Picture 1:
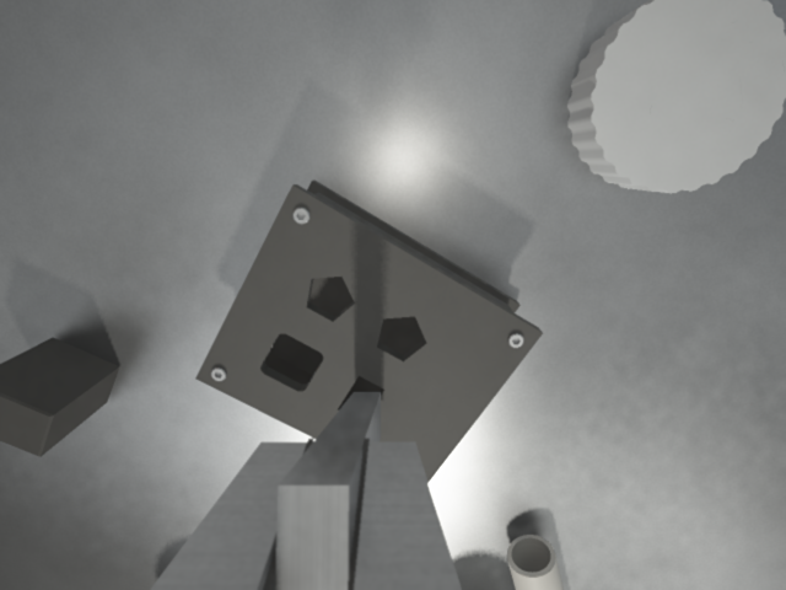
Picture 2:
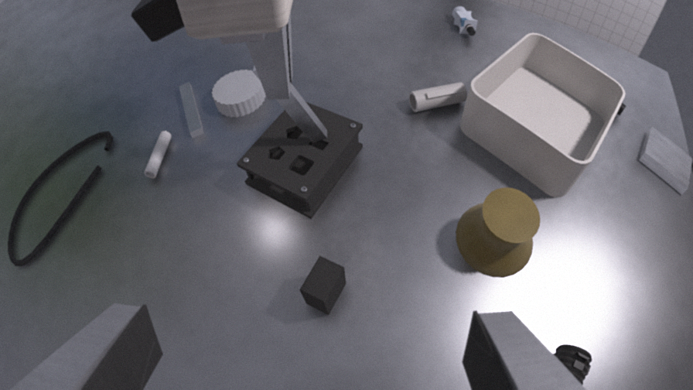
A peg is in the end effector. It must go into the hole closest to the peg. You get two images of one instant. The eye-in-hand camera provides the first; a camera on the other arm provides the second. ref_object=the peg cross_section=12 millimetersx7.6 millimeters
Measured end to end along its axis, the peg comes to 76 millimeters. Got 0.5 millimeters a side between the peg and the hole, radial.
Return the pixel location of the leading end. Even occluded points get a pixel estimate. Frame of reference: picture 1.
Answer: x=367, y=413
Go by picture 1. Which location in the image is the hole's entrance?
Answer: x=360, y=399
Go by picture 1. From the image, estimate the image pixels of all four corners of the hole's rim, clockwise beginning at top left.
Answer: x=358, y=375, x=384, y=389, x=362, y=422, x=337, y=409
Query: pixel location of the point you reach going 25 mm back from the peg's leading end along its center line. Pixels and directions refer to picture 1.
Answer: x=358, y=434
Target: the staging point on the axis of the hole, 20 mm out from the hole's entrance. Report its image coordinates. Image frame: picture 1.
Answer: x=353, y=442
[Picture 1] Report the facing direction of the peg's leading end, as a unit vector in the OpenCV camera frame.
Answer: [0.02, 0.09, 1.00]
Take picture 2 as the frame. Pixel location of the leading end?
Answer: x=319, y=136
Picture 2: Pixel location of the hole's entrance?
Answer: x=318, y=143
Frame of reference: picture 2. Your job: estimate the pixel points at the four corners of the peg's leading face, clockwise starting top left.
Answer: x=313, y=135, x=327, y=130, x=327, y=138, x=312, y=142
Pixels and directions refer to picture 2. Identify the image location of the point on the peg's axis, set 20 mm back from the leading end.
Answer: x=306, y=119
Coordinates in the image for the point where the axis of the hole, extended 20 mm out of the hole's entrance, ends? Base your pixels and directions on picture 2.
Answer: x=315, y=125
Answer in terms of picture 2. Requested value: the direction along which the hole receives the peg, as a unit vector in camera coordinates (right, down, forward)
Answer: [0.04, 0.53, 0.85]
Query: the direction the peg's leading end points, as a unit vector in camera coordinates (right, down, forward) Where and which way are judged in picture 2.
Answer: [0.42, 0.48, 0.77]
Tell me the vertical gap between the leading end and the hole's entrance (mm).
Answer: 5.1
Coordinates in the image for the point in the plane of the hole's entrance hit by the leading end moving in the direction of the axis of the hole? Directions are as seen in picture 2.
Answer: x=320, y=141
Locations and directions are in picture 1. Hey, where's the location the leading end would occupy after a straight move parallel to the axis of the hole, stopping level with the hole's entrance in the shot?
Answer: x=368, y=403
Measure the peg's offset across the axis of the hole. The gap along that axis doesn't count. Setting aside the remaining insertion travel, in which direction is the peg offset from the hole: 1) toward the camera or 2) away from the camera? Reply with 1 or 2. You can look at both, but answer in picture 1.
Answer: 2
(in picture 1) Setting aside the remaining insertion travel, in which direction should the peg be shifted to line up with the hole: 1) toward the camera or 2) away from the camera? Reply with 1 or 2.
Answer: 1
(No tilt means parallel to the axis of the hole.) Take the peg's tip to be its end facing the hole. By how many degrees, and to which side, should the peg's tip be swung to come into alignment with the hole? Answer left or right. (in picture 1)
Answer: 3.3 degrees, left
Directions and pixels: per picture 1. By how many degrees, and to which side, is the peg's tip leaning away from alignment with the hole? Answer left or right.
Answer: 3.3 degrees, right
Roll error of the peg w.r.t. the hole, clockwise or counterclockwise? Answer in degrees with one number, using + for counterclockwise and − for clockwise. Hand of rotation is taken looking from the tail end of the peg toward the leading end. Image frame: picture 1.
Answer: +31.1
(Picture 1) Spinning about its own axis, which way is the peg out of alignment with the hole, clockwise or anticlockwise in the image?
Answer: It's out anticlockwise.
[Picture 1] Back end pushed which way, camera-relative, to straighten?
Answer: Away from the camera.
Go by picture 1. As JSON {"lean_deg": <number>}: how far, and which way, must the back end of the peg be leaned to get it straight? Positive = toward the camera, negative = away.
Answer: {"lean_deg": -22.7}
